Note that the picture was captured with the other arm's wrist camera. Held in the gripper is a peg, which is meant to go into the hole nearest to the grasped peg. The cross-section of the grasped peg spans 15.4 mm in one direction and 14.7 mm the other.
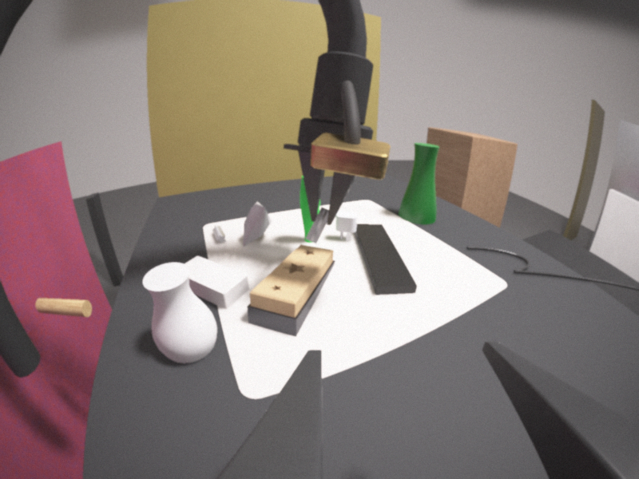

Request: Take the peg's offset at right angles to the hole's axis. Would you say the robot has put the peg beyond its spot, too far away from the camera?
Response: Yes

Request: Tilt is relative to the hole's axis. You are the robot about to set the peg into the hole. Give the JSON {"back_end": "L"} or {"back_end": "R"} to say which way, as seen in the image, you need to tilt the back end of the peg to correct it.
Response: {"back_end": "L"}

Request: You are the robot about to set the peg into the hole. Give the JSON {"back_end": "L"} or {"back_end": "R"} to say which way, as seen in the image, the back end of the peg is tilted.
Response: {"back_end": "R"}

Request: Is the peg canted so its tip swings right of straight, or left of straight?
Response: Left

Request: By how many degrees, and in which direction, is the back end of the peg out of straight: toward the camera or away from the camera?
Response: 17.1°, away from the camera

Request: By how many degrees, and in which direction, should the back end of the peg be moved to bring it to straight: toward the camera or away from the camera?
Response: 17.1°, toward the camera

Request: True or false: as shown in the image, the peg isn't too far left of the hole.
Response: True

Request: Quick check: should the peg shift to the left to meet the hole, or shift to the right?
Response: It should shift to the left.

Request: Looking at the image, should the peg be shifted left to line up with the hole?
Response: Yes
